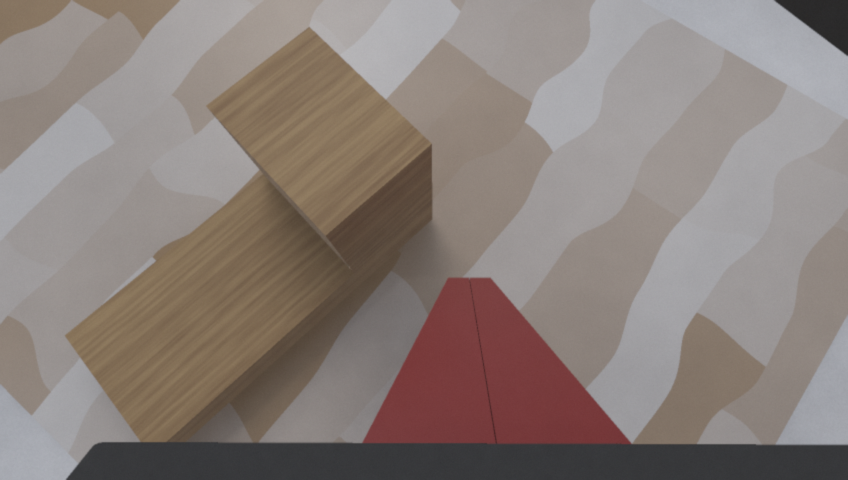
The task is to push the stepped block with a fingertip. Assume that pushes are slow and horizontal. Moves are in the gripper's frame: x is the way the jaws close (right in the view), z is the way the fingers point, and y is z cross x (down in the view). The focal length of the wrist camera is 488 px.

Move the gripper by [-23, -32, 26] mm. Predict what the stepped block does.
It slides, and turns counterclockwise by about 15° (seen from above).

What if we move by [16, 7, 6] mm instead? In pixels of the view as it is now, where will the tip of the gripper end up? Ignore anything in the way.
[517, 311]
